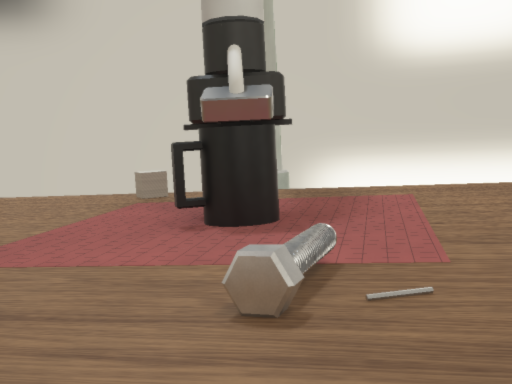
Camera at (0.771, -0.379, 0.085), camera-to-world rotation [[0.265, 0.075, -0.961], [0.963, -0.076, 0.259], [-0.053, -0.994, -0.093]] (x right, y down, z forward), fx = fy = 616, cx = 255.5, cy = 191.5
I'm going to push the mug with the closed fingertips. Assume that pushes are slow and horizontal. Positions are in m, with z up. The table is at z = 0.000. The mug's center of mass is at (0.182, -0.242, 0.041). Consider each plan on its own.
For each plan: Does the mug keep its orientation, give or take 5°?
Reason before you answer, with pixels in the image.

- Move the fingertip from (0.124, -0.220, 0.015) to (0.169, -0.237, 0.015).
Center of mass: (233, 180)
Path: (242, 199) to (237, 204)
The line of the push goes through the center of mass.
That leaves almost no lever to turn it.
Answer: Yes.

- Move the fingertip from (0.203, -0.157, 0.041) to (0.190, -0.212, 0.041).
Center of mass: (233, 180)
Path: (322, 175) to (265, 179)
The line of the push goes through the center of mass.
That leaves almost no lever to turn it.
Answer: Yes.
